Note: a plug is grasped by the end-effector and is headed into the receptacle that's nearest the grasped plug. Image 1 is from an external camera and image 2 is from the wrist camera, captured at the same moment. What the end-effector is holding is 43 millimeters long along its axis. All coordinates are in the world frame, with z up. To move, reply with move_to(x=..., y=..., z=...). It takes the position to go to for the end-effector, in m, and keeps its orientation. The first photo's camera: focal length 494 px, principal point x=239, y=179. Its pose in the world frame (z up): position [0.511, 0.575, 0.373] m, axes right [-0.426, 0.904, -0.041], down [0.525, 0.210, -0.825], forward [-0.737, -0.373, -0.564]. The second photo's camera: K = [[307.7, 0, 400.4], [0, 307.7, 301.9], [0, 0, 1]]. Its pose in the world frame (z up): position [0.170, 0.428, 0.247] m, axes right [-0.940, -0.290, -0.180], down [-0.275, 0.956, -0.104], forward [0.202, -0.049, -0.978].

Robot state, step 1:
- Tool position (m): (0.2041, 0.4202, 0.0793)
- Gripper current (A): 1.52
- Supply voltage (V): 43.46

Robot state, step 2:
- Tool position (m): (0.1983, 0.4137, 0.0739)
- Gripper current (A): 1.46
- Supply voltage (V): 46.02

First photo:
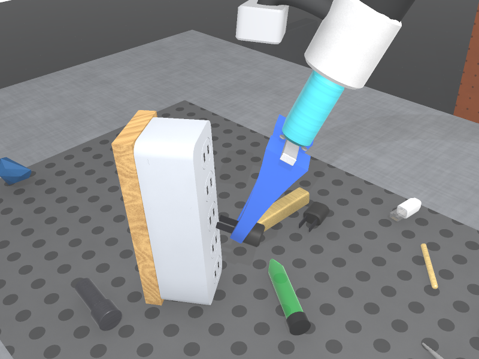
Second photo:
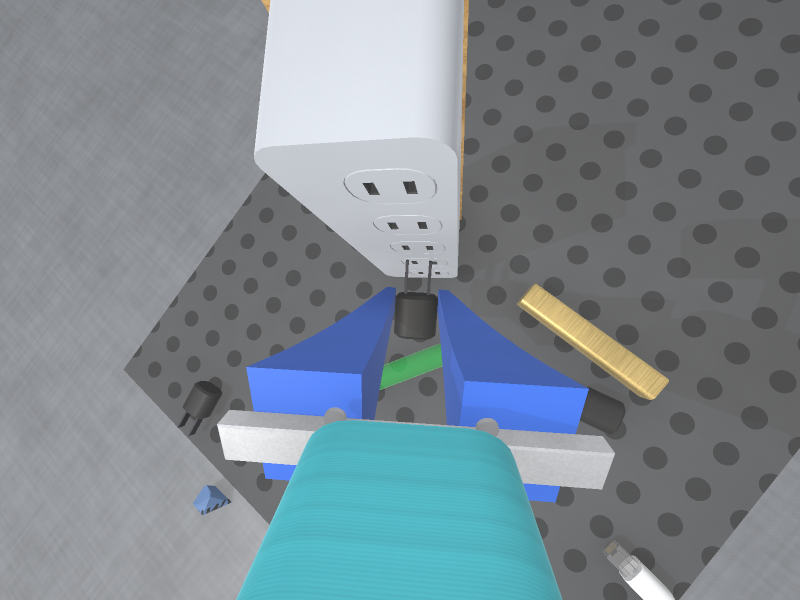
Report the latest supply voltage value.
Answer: 46.02 V
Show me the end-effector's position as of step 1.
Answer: (0.2041, 0.4202, 0.0793)
